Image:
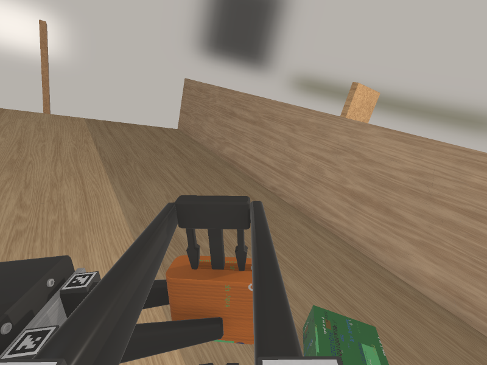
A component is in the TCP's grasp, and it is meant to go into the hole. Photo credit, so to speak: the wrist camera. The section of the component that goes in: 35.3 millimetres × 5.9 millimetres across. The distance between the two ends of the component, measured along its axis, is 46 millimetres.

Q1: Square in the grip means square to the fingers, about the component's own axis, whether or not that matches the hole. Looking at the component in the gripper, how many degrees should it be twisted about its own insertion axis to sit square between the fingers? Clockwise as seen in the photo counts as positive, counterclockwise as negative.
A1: -4°

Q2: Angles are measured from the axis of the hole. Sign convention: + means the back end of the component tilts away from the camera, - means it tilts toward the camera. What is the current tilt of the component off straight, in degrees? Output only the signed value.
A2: -7

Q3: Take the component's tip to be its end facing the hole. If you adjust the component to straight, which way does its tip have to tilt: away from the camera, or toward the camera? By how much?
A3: Toward the camera, 7 degrees

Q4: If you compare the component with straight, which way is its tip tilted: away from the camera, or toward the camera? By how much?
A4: Away from the camera, 7 degrees

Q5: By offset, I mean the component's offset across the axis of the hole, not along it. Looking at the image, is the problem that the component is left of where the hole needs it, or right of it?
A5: It's left of it.

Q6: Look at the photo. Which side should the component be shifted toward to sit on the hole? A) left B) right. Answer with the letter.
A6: B

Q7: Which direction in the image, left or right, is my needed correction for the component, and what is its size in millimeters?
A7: Right, 3 mm
